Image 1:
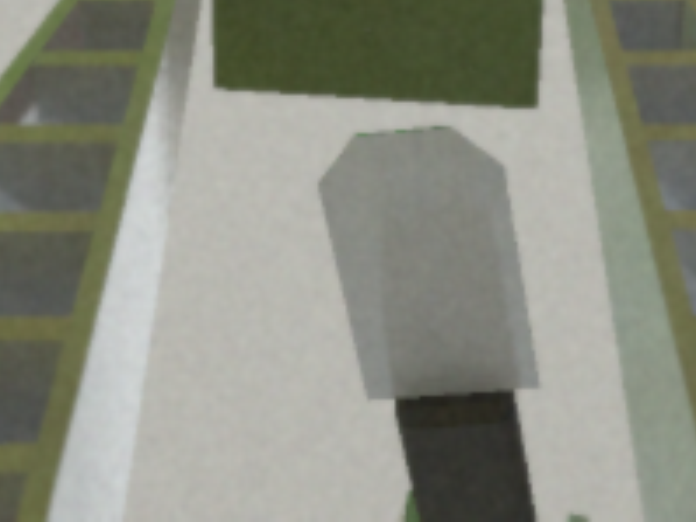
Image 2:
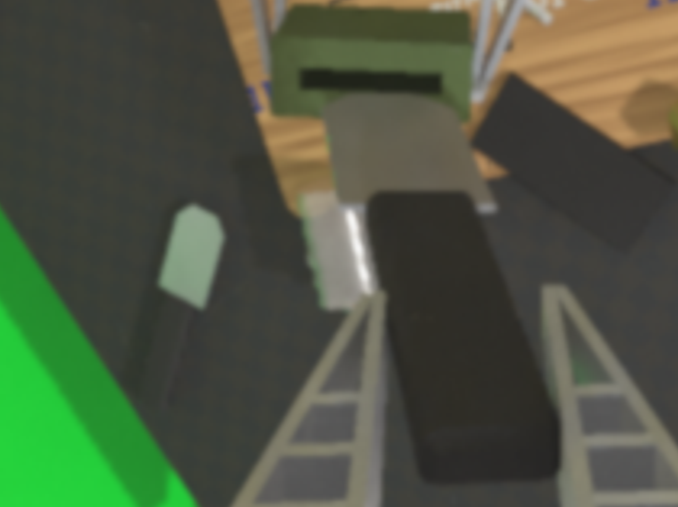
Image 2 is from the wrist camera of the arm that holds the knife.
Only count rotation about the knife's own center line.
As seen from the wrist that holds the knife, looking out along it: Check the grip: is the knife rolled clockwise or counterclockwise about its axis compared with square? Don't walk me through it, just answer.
clockwise
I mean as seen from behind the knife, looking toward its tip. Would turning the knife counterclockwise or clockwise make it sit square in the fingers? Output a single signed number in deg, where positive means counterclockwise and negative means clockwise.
+6.5
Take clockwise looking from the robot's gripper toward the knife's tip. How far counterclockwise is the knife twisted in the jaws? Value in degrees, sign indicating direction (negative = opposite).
-6.5
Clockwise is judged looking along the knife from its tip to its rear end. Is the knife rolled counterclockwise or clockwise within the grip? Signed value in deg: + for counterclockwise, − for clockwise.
+6.5
